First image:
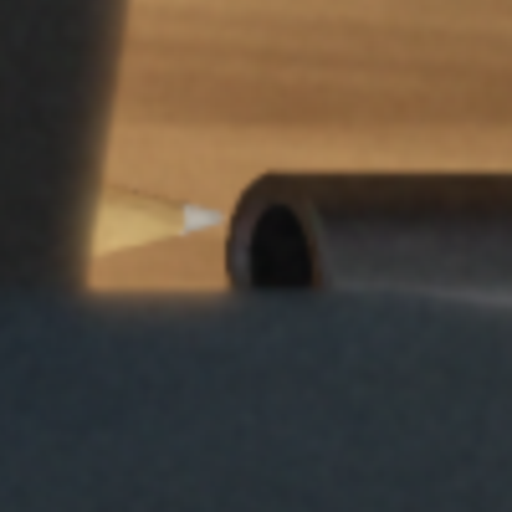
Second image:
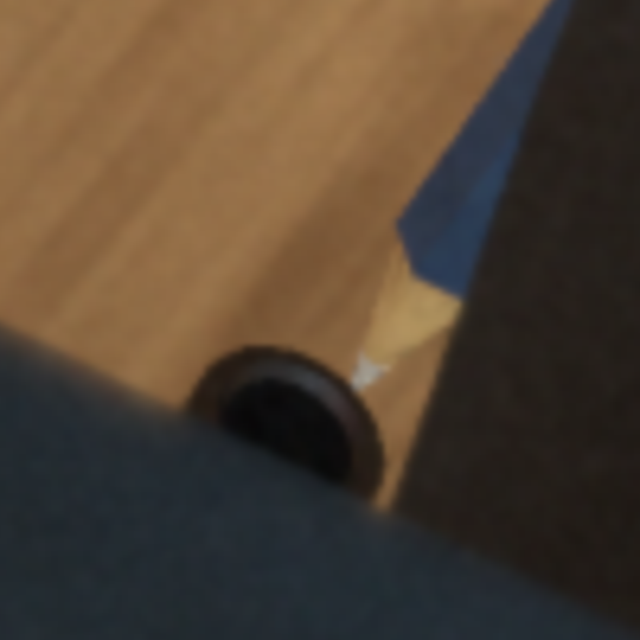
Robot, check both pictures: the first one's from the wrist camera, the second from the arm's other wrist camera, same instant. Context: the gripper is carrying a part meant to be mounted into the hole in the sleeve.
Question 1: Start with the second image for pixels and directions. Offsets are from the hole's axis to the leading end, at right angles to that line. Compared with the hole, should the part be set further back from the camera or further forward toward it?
Further forward
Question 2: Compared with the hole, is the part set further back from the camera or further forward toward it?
Further back
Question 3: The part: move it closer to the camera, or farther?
Closer
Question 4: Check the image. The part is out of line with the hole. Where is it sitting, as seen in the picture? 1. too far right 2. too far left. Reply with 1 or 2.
1
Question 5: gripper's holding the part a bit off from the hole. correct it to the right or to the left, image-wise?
to the left
